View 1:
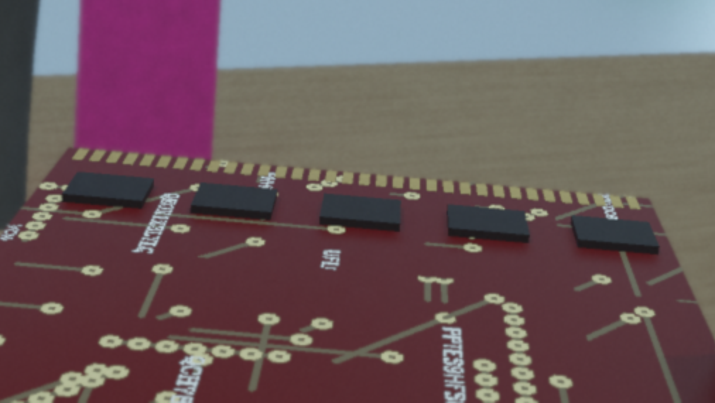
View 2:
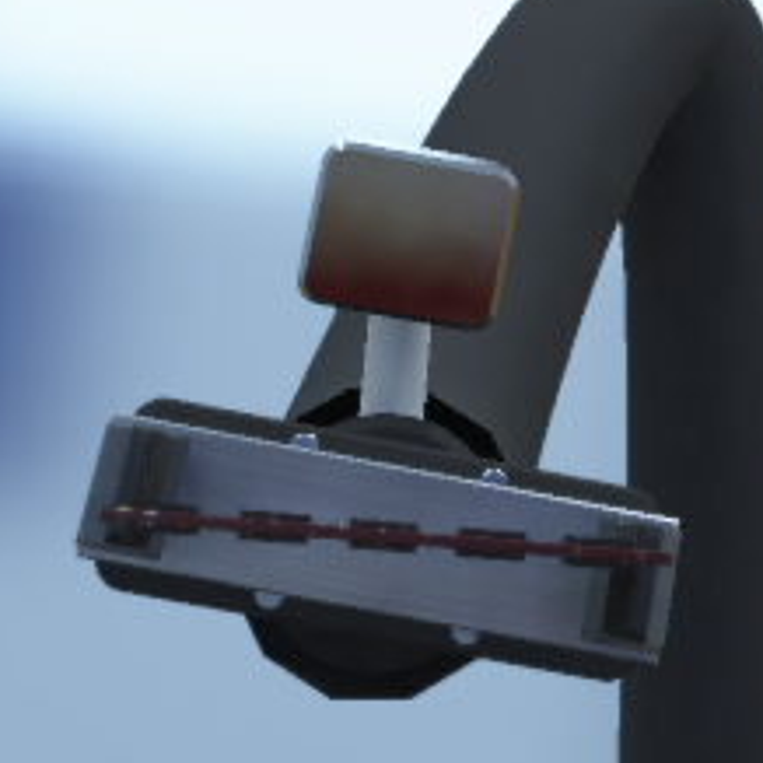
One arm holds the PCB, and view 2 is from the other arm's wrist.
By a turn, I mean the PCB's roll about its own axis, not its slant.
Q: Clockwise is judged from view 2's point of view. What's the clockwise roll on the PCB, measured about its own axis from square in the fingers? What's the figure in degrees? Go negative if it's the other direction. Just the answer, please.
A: -6
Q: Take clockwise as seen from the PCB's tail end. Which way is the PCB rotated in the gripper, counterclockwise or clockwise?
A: Clockwise
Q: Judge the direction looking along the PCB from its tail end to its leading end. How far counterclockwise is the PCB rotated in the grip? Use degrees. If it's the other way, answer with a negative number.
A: -6
